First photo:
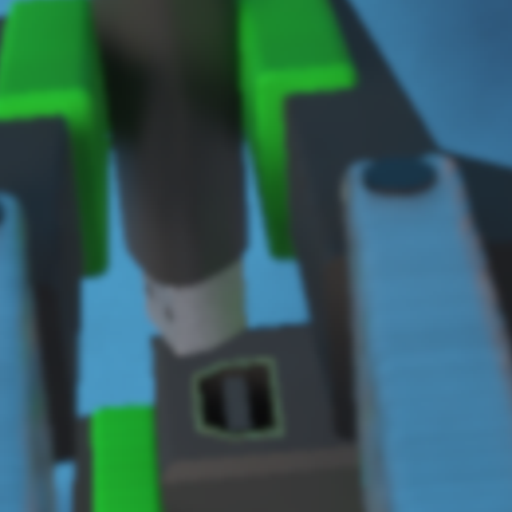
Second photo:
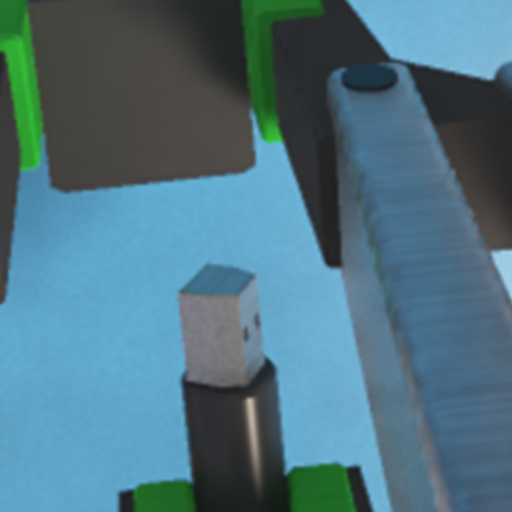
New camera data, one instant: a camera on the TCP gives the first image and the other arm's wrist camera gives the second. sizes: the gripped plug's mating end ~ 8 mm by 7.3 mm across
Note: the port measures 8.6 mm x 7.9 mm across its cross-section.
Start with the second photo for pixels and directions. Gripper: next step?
Twist the gripped plug 30° clockwise, as seen from its tail end. Shift the gripped plug 4 mm left and 1 mm away from the camera. Then push it straight in.
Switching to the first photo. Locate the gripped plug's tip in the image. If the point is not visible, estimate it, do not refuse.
(194, 319)
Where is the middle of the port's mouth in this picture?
(236, 399)
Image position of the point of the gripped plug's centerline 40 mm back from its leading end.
(167, 25)
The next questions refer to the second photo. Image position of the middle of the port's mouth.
(175, 159)
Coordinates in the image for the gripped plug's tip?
(219, 280)
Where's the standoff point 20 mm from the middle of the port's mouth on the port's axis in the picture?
(192, 314)
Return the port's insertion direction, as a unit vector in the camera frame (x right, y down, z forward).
[-0.11, -0.97, -0.22]
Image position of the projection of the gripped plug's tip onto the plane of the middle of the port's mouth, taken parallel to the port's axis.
(207, 158)
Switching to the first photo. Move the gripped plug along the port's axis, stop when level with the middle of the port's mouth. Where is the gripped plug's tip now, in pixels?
(202, 408)
